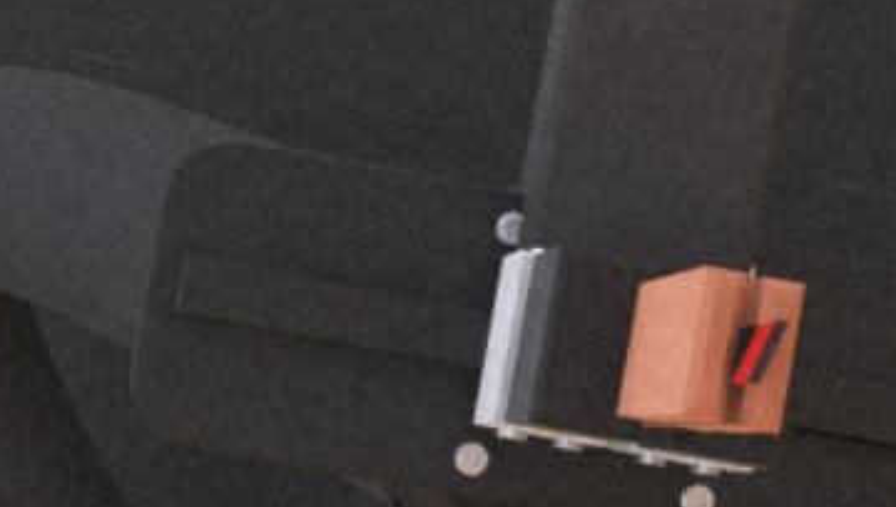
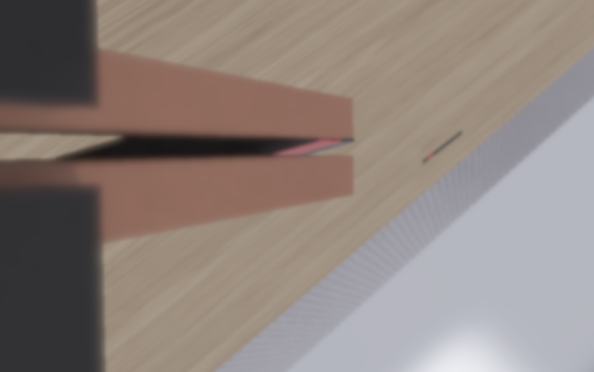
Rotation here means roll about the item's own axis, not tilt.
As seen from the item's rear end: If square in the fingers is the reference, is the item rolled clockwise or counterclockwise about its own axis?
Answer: counterclockwise

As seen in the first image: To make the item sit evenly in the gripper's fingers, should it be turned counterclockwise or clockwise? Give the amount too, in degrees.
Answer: counterclockwise, 15°
